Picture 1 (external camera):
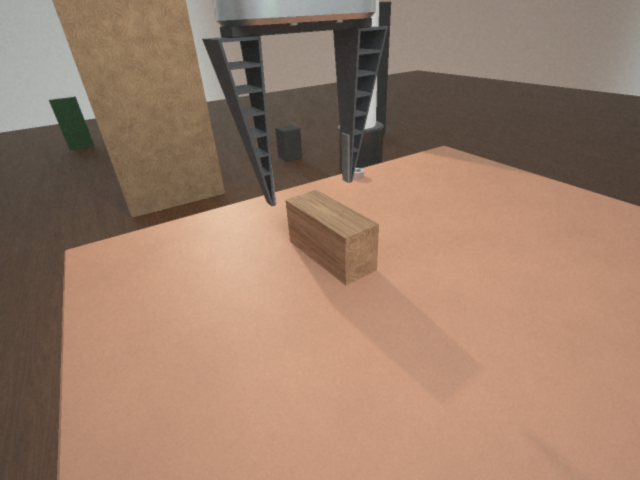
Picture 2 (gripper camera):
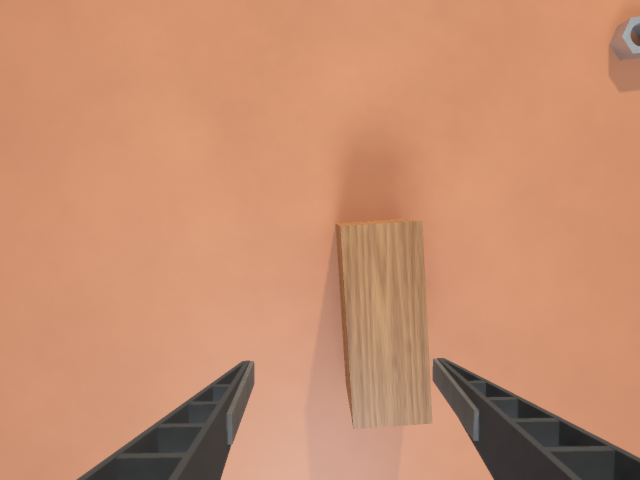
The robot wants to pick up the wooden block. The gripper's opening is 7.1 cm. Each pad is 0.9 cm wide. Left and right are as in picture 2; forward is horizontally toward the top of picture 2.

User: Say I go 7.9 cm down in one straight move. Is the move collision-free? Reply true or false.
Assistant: false
